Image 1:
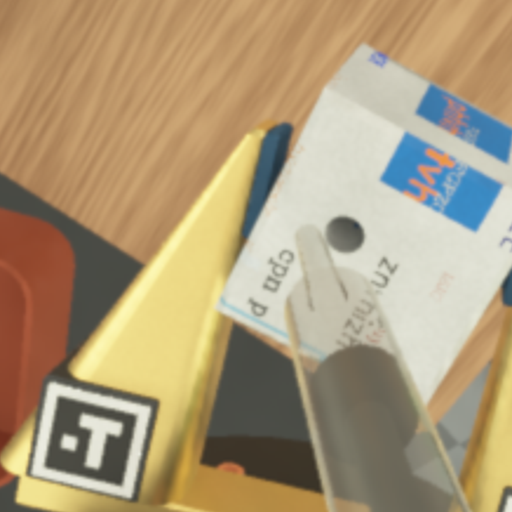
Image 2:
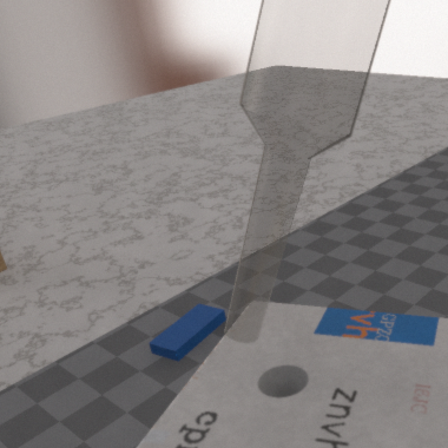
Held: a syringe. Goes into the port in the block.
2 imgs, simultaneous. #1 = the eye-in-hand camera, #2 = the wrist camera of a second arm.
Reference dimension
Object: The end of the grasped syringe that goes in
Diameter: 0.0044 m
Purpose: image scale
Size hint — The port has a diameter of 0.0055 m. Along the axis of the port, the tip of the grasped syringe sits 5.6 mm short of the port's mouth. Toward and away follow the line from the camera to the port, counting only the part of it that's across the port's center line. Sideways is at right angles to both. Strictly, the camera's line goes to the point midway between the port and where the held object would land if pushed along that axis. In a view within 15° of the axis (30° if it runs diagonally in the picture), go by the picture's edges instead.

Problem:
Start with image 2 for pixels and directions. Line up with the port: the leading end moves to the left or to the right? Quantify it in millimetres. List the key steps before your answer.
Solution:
Leading end at [241, 333], port at [283, 380]
Gap along the axis ≈ 5.6 mm
Pushed straight in, it lands at [248, 376]
Its miss has a component of 34.0 px to the left
Scale that way ≈ 9.41 px/mm
Offset = 34.0 / 9.41 = 3.6 mm
So: Right, 3.6 mm
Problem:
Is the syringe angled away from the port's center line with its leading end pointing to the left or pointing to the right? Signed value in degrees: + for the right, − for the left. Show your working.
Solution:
Leading end at [241, 333]
30 mm back along its center line: [317, 35]
If it were straight, that would be at [191, 19]
The difference has a component of 124.1 px to the right
At about 12.13 px/mm, that's 124.1 / 12.13 = 10.2 mm
Its rear end leans asin(10.2 / 30) = 20° that way, so its leading end points to the left
So: -20
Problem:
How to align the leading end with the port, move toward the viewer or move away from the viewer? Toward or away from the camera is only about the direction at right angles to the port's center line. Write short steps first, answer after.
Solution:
Image 2: leading end at [241, 333], port at [283, 380]
Image 1: leading end at [307, 237], port at [344, 234]
Let g be the gap along the axis, d the offset away from image 2's camera, and s the offset to the right in image 2
s ≈ -3.6 mm
In image 2 it looks 5.4 mm out along the axis: 0.79 g + 0.61 d + 0.02 s = 5.4
In image 1 it looks 2.4 mm out along the axis: 0.43 g - 0.81 d - 0.4 s = 2.4
Solving: g = 5.6 mm, d = 1.8 mm
So: Toward
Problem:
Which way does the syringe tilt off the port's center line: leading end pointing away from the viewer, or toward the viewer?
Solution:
Toward
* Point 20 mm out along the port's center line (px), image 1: [310, 300]
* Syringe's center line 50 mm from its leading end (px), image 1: [374, 439]
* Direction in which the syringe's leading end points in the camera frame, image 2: [-0.29, 0.90, 0.33]
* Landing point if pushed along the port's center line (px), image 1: [317, 220]
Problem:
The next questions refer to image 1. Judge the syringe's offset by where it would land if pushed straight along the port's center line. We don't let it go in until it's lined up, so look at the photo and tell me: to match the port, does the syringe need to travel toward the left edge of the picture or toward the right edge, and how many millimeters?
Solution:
Toward the right edge, 4.0 mm
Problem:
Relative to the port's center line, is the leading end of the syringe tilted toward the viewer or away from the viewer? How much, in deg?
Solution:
Away, 11°
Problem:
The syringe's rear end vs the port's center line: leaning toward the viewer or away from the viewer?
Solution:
Toward
